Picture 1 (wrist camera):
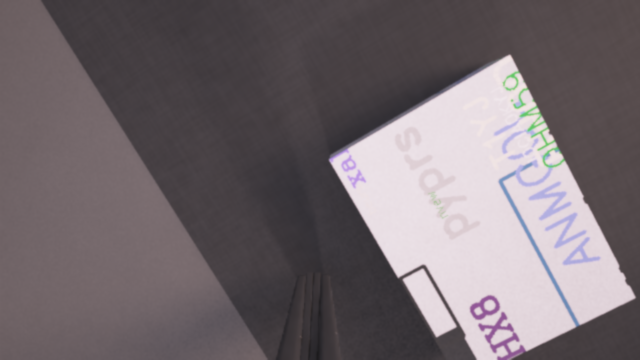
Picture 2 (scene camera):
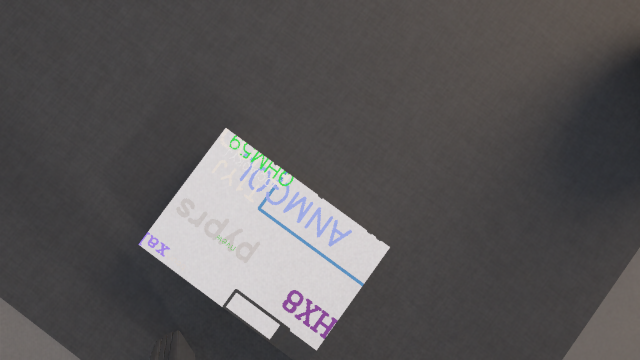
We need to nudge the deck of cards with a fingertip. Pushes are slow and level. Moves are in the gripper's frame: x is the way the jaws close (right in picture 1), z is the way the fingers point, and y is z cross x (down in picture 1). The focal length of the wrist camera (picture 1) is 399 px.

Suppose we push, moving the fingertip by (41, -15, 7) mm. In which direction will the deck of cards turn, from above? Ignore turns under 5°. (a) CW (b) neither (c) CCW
b

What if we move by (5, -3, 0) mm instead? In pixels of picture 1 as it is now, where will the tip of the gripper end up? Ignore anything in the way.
(327, 279)
